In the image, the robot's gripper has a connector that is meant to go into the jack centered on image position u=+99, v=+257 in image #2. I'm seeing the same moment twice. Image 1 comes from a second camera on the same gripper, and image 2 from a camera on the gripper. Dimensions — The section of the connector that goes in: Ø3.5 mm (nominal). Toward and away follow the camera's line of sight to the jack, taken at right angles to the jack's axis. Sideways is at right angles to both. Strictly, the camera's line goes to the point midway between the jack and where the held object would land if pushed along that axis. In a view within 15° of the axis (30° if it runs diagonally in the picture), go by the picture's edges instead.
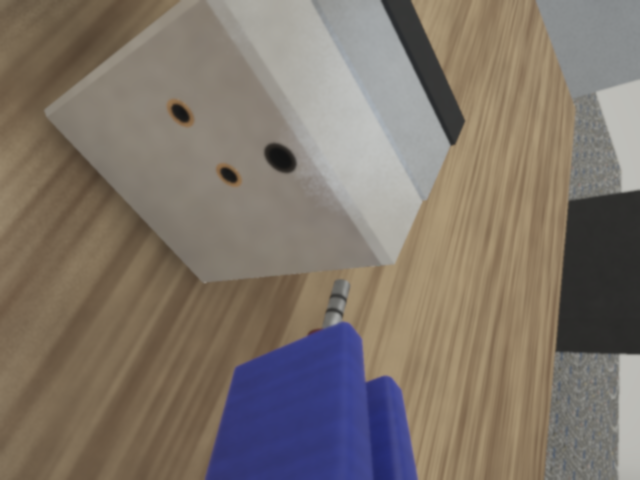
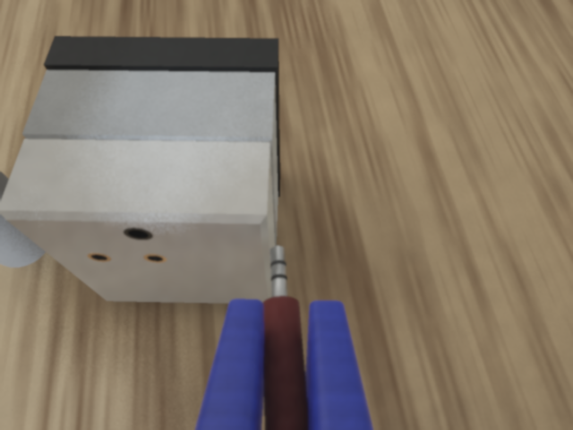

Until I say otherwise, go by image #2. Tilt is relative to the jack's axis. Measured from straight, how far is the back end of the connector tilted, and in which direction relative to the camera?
11°, toward the camera

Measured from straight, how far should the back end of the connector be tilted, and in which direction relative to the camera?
11°, away from the camera

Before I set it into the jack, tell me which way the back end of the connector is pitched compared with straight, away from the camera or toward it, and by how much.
Toward the camera by 11°

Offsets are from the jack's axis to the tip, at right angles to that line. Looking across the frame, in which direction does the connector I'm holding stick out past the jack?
To the right.

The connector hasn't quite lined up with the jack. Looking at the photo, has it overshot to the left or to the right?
It has overshot to the right.

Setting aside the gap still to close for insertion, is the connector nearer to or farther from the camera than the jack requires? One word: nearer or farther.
nearer

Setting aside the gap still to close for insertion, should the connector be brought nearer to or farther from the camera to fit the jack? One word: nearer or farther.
farther

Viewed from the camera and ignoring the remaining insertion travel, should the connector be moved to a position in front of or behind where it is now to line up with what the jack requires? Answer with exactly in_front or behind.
behind
